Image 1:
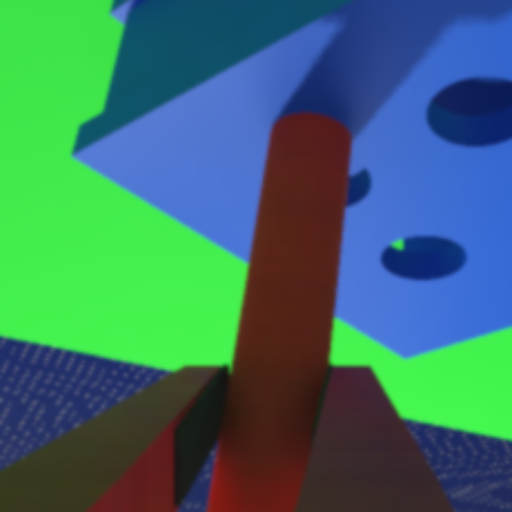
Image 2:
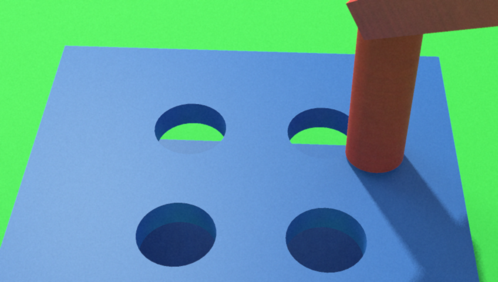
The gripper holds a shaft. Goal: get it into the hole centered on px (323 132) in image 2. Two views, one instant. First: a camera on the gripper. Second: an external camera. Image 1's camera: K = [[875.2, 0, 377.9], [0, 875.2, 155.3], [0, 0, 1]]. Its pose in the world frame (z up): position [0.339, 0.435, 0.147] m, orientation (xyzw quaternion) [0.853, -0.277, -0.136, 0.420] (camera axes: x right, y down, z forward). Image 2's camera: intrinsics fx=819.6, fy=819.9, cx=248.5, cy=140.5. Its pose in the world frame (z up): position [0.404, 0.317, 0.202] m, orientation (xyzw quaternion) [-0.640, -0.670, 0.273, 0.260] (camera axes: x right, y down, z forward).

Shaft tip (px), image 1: [311, 137]
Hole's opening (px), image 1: [322, 182]
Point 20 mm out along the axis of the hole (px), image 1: [318, 272]
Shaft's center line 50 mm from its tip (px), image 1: [274, 410]
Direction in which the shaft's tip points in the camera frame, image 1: [0.07, -0.82, 0.56]
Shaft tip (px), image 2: [374, 153]
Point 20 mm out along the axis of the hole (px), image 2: [328, 75]
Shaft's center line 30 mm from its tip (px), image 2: [386, 57]
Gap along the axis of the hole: 0.001 m
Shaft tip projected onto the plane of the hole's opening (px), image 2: [373, 155]
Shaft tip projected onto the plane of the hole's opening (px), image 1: [311, 134]

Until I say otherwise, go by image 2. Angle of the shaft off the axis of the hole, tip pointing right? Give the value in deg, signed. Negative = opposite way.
1

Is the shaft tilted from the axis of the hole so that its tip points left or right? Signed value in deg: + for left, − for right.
-1

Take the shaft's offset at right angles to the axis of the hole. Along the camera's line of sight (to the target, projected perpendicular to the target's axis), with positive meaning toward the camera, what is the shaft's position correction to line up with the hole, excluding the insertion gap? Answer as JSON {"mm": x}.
{"mm": -6}

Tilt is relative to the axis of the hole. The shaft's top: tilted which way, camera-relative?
Away from the camera.

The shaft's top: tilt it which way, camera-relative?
Toward the camera.
